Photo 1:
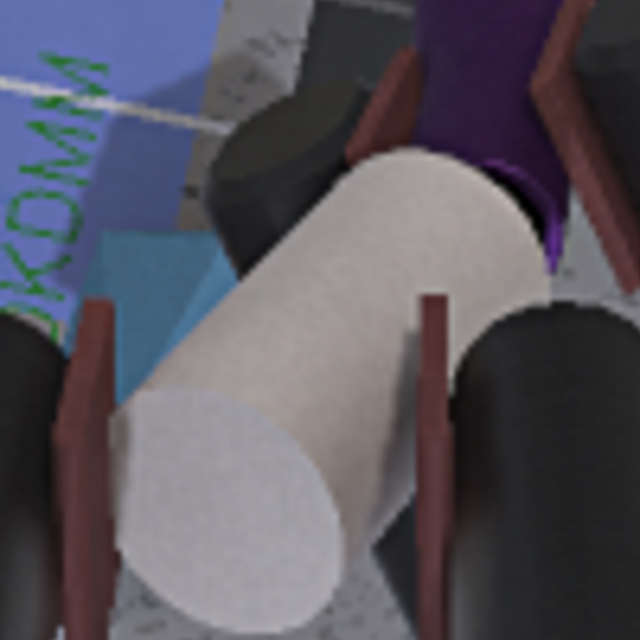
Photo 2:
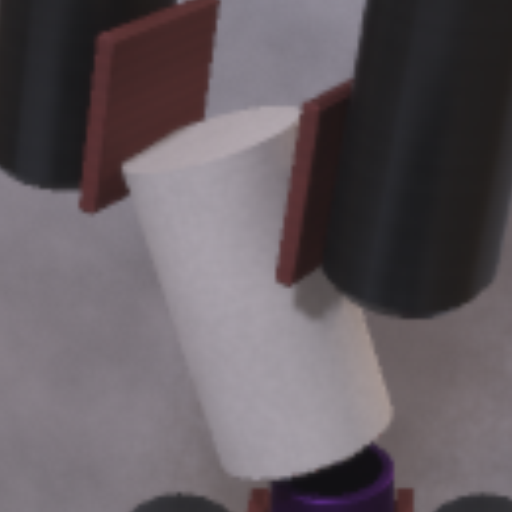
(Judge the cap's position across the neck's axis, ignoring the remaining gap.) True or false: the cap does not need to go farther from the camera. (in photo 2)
True
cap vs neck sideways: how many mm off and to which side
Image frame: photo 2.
2.2 mm, left
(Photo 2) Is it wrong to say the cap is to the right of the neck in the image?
Yes
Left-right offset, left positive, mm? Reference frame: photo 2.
2.2 mm
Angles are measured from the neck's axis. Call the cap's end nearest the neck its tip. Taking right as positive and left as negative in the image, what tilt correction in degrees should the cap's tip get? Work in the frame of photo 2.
-16°
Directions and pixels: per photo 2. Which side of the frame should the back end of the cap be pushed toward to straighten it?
Right
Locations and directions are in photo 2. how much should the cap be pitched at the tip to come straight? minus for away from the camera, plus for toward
-9°
